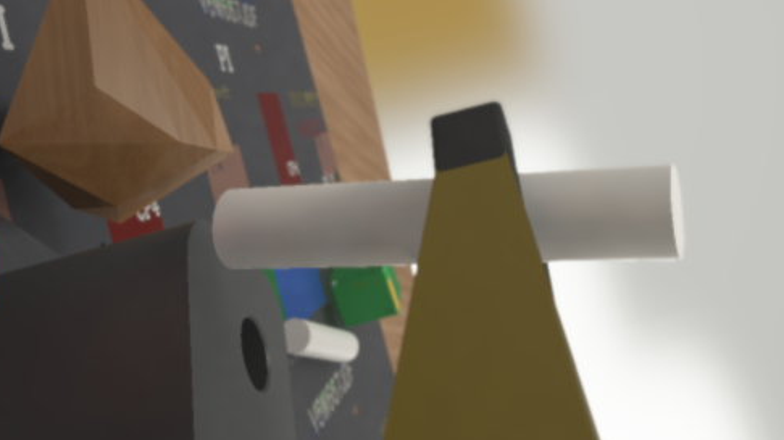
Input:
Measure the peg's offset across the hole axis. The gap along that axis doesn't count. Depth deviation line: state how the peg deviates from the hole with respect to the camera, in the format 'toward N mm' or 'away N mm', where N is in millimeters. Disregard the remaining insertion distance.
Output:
toward 20.7 mm

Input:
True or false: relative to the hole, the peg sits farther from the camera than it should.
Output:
False

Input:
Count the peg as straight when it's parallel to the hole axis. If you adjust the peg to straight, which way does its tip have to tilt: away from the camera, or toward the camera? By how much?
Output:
Toward the camera, 12 degrees

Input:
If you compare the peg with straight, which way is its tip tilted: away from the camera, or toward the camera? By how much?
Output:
Away from the camera, 12 degrees

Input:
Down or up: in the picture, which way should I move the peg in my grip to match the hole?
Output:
down

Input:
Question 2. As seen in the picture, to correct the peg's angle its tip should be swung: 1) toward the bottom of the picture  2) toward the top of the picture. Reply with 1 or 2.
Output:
1
